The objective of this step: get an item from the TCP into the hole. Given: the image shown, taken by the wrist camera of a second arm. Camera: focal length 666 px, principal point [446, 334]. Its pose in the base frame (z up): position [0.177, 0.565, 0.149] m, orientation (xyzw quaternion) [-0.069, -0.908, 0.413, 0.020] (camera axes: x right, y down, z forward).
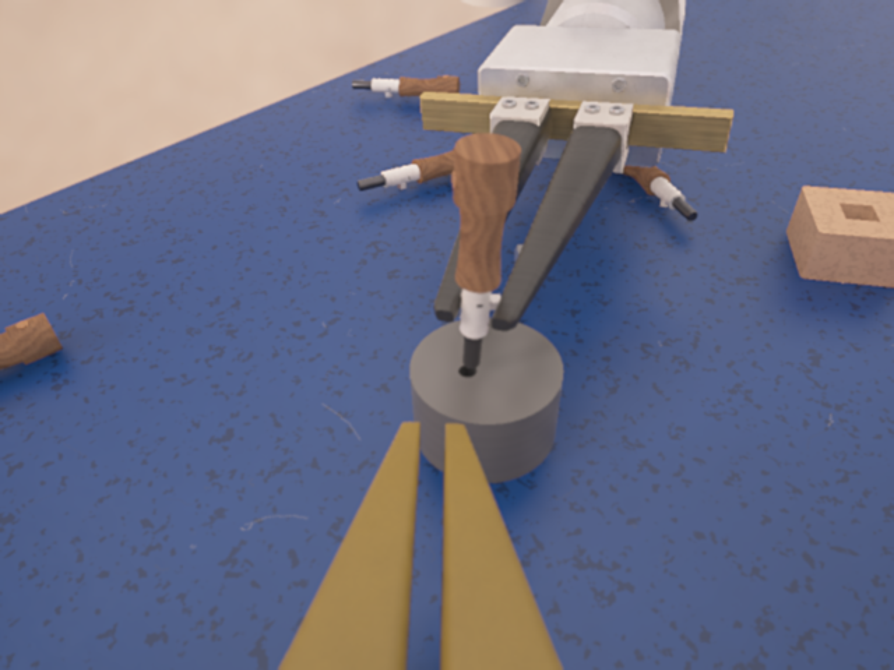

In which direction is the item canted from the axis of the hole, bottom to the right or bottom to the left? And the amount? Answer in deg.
left, 3.0 degrees
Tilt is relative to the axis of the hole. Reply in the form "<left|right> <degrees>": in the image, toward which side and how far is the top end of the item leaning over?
right 3.0
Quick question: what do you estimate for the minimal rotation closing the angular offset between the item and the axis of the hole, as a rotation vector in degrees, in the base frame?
[1, 3, 0]
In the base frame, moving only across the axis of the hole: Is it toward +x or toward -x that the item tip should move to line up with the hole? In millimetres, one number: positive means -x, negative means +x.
-0.9
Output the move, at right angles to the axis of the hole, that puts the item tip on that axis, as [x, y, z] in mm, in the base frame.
[0.9, -0.6, 0.0]
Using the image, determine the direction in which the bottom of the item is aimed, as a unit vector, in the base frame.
[0.05, -0.02, -1.00]
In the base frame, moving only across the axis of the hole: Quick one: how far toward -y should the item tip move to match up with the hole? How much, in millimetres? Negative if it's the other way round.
0.6
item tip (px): [471, 362]
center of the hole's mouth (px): [467, 371]
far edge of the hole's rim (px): [467, 364]
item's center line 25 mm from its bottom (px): [477, 288]
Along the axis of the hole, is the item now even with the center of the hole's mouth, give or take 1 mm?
no
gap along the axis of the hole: 3.5 mm
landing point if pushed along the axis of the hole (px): [471, 372]
